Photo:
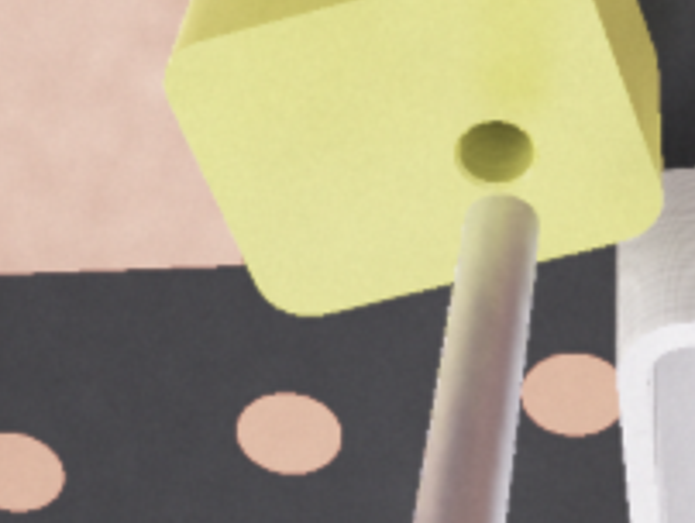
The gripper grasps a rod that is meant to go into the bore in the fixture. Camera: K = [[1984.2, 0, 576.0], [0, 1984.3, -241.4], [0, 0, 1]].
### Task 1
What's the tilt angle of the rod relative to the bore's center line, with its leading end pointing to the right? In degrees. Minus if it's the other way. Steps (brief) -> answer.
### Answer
Leading end at [502, 223]
20 mm back along its center line: [473, 423]
If it were straight, that would be at [488, 411]
The difference has a component of 13.2 px to the left
At about 14.84 px/mm, that's 13.2 / 14.84 = 0.9 mm
Its rear end leans asin(0.9 / 20) = 3° that way, so its leading end points to the right
So: 3
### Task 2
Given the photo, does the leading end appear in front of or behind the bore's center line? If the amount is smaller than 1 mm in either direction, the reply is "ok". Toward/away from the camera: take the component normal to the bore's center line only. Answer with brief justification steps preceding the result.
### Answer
Leading end at [502, 223], bore at [496, 155]
Gap along the axis ≈ 9.1 mm
Pushed straight in, it lands at [507, 152]
Its miss has a component of 4.0 px toward the viewer
Scale that way ≈ 10.2 px/mm
Offset = 4.0 / 10.2 = 0.4 mm
So: ok
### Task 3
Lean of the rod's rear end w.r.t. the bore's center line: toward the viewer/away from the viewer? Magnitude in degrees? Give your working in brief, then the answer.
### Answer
Leading end at [502, 223]
20 mm back along its center line: [473, 423]
If it were straight, that would be at [488, 411]
The difference has a component of 13.7 px away from the viewer
At about 11.37 px/mm, that's 13.7 / 11.37 = 1.2 mm
Its rear end leans asin(1.2 / 20) = 3° that way, so its leading end points toward the viewer
So: away, 3°
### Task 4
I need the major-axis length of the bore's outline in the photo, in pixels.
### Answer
76 px
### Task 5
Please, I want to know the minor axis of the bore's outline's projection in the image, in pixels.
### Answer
62 px
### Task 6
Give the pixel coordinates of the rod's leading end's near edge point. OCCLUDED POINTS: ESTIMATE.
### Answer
[504, 193]
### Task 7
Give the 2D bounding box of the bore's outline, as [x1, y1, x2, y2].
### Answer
[458, 123, 534, 186]
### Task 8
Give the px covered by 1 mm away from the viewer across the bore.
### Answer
10.2
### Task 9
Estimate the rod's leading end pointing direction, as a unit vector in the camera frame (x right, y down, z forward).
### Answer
[0.06, -0.47, 0.88]
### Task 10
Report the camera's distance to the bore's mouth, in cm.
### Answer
16.3 cm
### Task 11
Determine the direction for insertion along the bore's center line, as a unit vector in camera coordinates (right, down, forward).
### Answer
[0.01, -0.42, 0.91]
